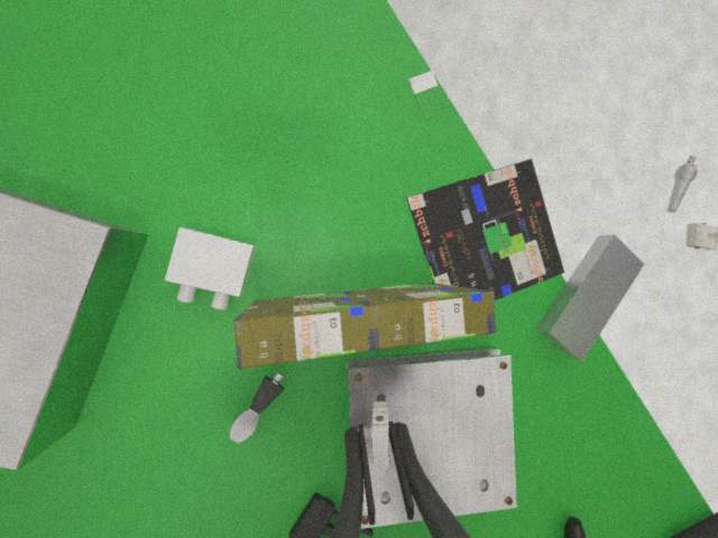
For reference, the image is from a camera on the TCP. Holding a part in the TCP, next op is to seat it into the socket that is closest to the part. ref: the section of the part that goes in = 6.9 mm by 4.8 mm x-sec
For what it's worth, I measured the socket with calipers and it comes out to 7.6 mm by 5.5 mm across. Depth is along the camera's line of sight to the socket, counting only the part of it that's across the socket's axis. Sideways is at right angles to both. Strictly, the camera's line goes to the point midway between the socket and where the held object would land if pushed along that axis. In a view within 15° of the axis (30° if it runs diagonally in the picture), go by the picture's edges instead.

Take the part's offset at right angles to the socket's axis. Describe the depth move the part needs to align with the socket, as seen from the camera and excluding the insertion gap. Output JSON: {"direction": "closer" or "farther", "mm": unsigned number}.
{"direction": "farther", "mm": 7.0}
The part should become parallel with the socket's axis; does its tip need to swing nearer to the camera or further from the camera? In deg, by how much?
further, 2 degrees
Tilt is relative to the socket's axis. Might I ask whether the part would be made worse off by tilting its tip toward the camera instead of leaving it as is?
Yes
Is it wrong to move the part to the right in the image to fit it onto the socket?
No
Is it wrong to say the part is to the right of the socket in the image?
Yes
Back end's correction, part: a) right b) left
a
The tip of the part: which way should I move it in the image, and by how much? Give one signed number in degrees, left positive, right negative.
10°
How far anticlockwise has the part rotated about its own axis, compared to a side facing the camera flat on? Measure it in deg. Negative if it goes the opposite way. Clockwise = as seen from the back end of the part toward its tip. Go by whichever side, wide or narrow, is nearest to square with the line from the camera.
2
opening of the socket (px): (381, 400)
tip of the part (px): (380, 406)
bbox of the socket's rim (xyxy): [376, 393, 386, 406]
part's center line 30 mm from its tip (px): (380, 443)
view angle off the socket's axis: 25 degrees
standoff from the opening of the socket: 20.9 mm
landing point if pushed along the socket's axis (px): (374, 390)
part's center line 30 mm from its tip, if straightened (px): (391, 436)
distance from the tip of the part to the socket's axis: 7.1 mm
